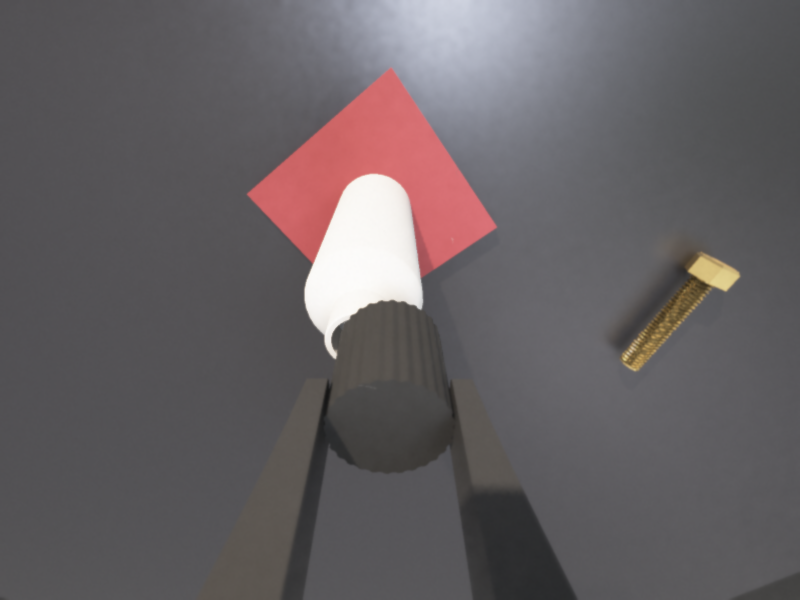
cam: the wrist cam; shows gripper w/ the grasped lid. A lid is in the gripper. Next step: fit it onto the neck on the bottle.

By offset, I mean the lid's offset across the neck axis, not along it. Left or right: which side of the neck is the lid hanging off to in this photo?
right
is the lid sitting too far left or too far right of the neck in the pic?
too far right
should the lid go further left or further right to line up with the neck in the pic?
further left
